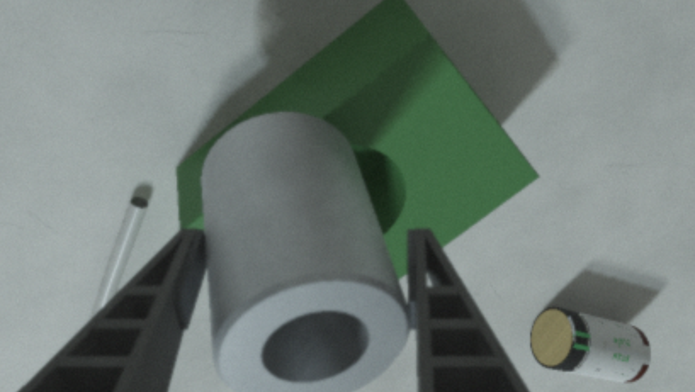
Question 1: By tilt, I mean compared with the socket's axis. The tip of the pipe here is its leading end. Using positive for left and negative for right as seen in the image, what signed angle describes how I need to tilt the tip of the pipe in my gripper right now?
2°
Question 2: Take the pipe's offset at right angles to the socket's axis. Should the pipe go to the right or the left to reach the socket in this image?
The right
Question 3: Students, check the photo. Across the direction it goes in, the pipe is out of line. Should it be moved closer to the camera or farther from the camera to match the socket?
Farther
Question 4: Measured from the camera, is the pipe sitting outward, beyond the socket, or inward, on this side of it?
Inward
